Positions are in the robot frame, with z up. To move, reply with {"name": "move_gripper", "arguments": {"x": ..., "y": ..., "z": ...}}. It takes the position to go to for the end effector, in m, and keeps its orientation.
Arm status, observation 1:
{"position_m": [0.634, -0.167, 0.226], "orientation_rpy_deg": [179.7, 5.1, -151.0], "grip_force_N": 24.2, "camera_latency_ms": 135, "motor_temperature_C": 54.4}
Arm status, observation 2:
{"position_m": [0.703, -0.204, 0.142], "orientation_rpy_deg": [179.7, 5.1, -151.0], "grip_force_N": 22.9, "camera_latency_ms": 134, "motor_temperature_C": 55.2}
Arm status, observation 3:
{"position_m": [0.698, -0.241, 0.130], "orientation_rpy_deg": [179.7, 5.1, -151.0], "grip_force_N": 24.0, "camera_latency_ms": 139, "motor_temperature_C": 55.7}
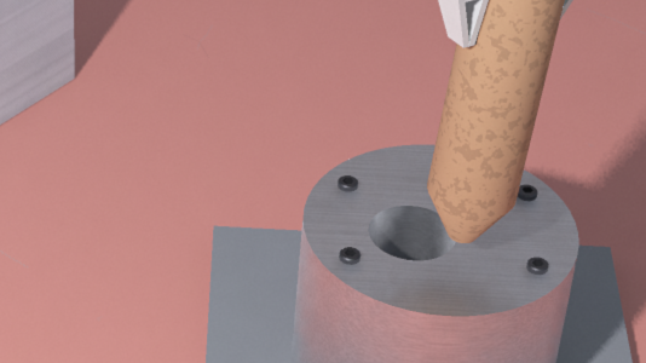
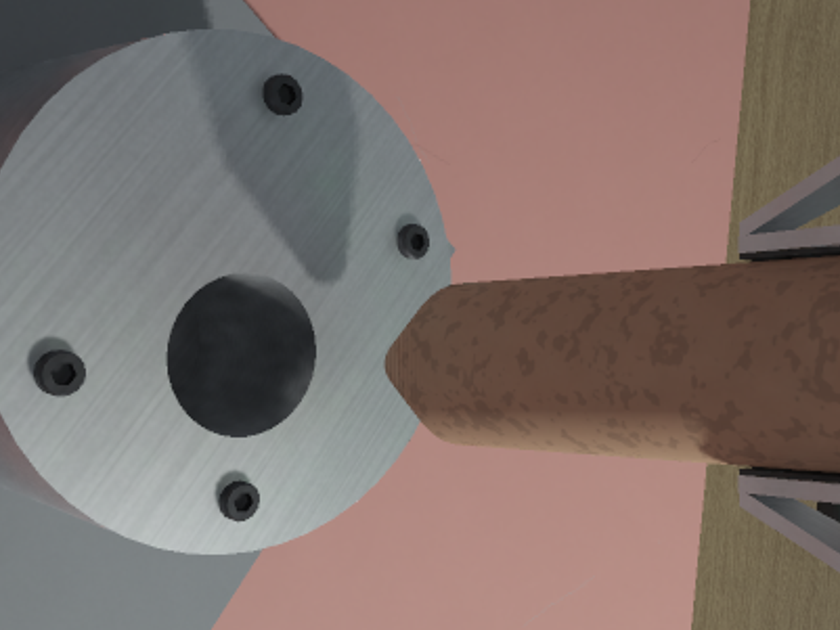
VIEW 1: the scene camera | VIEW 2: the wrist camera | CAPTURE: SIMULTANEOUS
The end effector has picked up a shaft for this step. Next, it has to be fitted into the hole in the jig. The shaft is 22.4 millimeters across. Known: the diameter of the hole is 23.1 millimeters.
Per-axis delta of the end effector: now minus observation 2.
[-0.005, -0.037, -0.012]
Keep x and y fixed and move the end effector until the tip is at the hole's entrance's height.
{"name": "move_gripper", "arguments": {"x": 0.698, "y": -0.241, "z": 0.118}}
